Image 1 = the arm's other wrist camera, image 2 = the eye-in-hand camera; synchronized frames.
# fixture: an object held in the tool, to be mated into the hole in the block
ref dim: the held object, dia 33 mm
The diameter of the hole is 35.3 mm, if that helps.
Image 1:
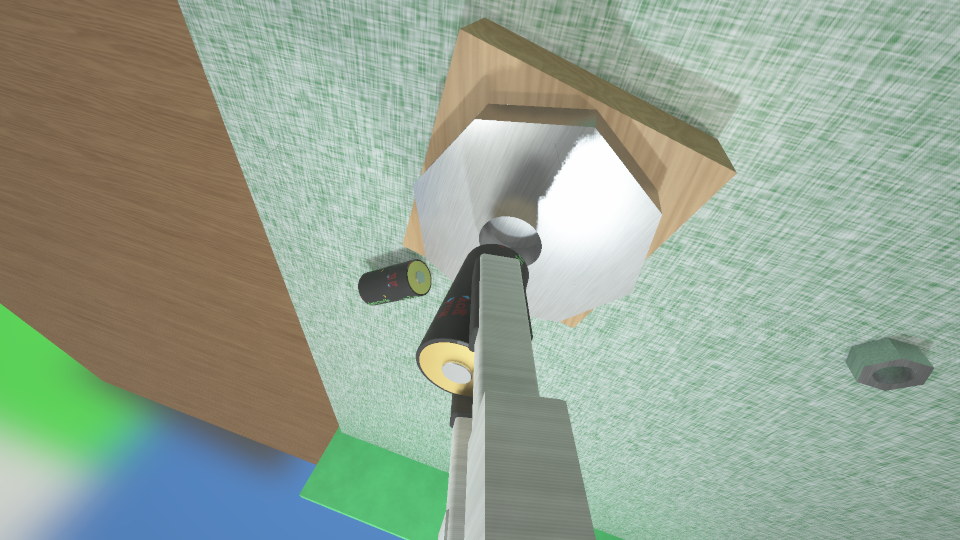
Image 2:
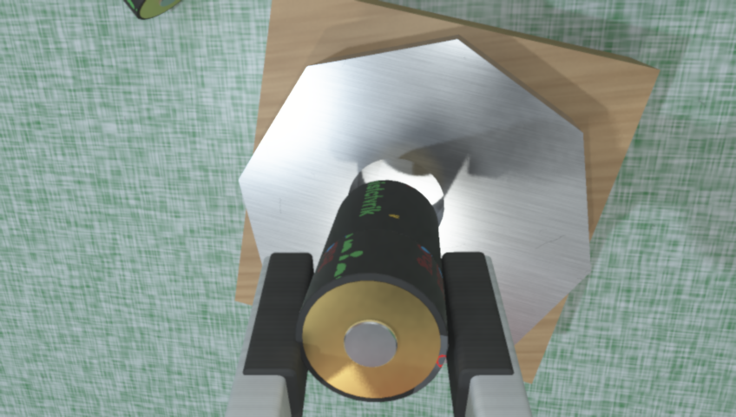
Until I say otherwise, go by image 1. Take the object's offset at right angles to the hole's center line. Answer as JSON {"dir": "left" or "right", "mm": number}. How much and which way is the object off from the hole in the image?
{"dir": "left", "mm": 1.6}

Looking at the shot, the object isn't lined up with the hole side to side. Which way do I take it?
Right

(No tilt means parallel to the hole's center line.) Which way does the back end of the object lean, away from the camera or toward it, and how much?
Toward the camera, 5 degrees.

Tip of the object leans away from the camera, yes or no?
Yes

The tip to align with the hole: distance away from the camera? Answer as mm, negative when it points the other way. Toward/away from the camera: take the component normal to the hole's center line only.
0.2
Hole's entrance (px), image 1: (509, 243)
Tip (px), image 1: (496, 271)
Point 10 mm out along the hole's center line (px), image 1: (505, 255)
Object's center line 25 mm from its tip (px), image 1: (483, 304)
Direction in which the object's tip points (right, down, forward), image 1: [0.26, -0.58, 0.77]
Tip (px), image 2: (386, 228)
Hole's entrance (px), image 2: (395, 205)
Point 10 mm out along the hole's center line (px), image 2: (391, 216)
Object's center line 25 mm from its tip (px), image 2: (381, 264)
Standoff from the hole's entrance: 24.3 mm
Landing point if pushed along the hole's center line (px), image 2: (396, 201)
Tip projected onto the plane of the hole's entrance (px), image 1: (507, 242)
